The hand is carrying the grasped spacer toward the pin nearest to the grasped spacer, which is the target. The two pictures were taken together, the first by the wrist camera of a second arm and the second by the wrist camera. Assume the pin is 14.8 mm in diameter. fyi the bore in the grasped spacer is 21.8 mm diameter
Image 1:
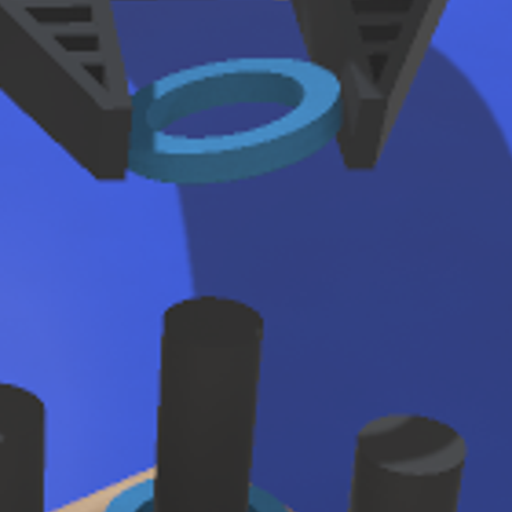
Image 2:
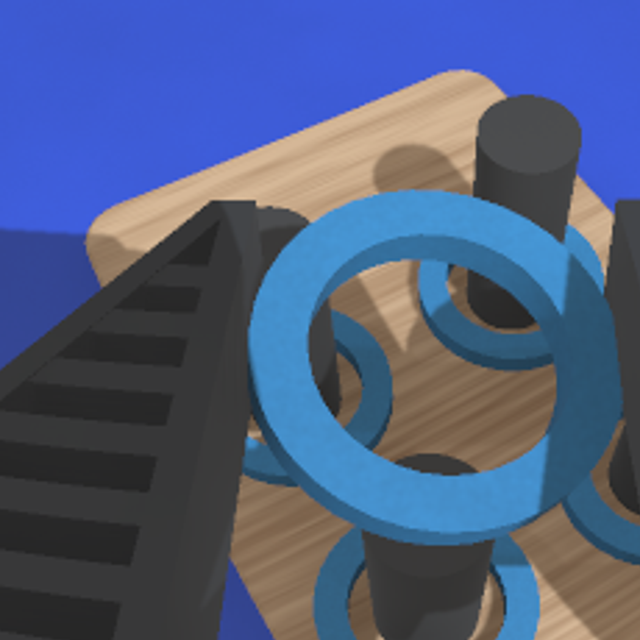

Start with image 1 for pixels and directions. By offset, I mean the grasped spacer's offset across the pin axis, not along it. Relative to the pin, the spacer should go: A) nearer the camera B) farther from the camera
B
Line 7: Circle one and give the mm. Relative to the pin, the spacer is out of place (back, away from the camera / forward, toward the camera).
Forward, toward the camera, 1.8 mm
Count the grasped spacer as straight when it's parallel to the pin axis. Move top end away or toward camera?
toward
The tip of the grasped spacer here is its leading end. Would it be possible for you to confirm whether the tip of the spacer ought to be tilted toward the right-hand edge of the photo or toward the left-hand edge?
It ought to be tilted toward the left-hand edge.
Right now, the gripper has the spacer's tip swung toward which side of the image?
Right
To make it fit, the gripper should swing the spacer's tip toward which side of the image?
Left
